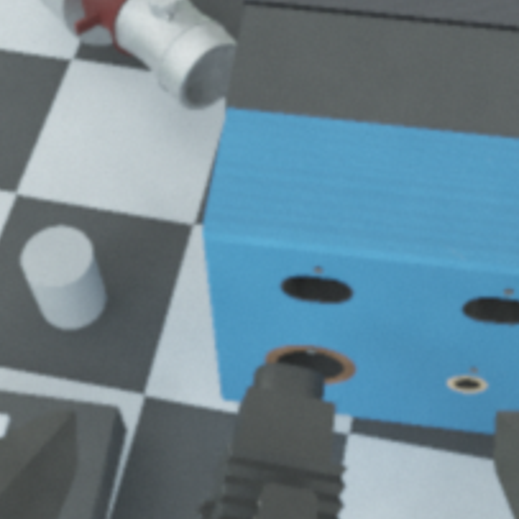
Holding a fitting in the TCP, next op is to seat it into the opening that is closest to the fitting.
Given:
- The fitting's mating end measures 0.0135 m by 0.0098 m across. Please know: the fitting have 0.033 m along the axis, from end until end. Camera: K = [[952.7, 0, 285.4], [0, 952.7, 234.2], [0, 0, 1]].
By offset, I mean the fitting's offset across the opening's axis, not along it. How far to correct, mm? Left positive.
-3.0 mm

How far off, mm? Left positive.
3.0 mm

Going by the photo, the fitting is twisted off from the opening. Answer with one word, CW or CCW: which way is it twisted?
CW

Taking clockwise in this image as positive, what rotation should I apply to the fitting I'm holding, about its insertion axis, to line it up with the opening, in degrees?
-11°
